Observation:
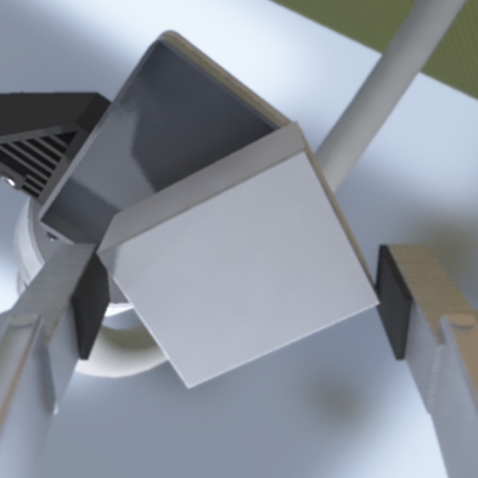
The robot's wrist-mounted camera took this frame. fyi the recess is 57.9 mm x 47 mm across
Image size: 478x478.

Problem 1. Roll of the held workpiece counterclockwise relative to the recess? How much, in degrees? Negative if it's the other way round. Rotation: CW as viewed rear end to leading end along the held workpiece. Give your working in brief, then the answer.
Across its leading end, its midline runs from [158, 277] to [329, 193]
Matched to the recess, that would run from [186, 304] to [303, 160]
So it's rolled about 25° clockwise
Answer: -25
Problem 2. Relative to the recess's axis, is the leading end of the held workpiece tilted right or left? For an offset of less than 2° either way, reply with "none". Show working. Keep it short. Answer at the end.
Leading end at [241, 236]
20 mm back along its center line: [241, 267]
If it were straight, that would be at [241, 267]
The difference has a component of 0.0 px left
At about 4.04 px/mm, that's 0.0 / 4.04 = 0.0 mm
Its rear end leans asin(0.0 / 20) = 0° that way
Answer: none
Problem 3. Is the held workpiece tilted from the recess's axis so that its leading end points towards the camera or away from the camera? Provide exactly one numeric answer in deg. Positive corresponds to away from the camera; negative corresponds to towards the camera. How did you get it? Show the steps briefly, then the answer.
If it were straight, the held workpiece would be seen about 23° from end-on
It's seen about 23° from end-on
Its rear end leans 23 - 23 = 0°
Answer: 0
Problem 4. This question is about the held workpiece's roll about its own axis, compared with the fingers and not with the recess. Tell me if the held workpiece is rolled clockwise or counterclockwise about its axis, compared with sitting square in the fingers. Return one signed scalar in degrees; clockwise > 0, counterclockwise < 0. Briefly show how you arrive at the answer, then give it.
Across its leading end, its midline runs from [158, 277] to [329, 193]
Square in the fingers, that would run from [144, 236] to [338, 236]
So it's rolled about 28° counterclockwise
Answer: -28
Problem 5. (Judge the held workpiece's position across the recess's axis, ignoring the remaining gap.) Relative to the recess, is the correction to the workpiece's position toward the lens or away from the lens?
Toward the lens
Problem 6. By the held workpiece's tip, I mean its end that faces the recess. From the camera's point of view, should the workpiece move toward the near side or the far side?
Toward the near side.
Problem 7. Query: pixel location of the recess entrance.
[171, 189]
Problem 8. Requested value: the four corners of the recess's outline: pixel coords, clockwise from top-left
[159, 40], [309, 156], [181, 312], [39, 220]
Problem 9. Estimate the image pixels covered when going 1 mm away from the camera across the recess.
3.6
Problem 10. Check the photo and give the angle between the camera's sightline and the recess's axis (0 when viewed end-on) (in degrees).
19
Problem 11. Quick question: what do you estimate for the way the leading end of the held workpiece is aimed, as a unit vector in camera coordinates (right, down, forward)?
[0.00, -0.45, 0.89]
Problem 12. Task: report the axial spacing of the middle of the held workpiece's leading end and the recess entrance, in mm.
0.1
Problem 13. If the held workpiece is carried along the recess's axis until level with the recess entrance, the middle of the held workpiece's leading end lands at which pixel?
[241, 236]
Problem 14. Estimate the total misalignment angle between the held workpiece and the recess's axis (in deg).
0
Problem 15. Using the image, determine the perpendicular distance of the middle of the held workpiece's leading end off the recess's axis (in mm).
22.9
